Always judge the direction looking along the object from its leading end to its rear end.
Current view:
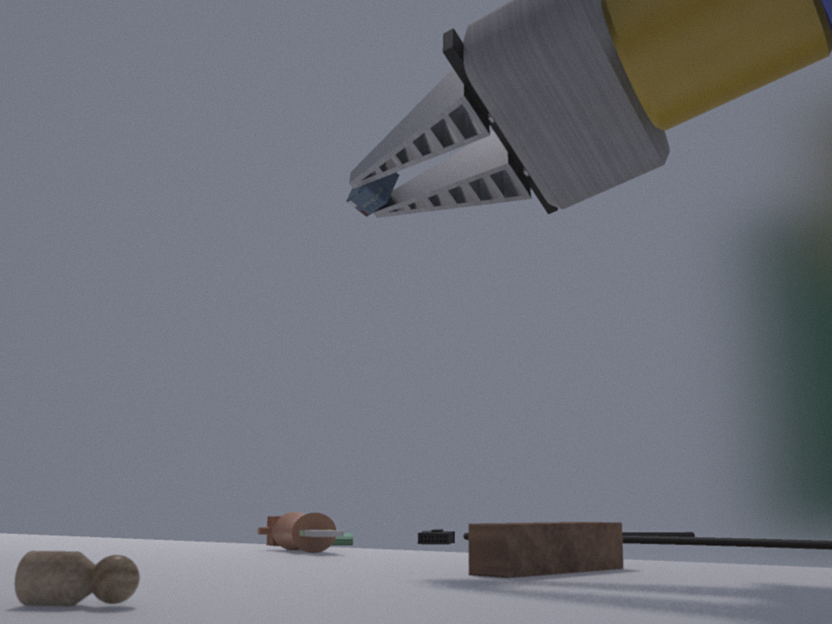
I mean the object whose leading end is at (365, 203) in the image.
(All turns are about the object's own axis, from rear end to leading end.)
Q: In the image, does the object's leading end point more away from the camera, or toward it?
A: Toward
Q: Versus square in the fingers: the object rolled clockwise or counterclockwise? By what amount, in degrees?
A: Counterclockwise, 19 degrees
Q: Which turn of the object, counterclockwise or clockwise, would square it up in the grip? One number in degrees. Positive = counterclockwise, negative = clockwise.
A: -19
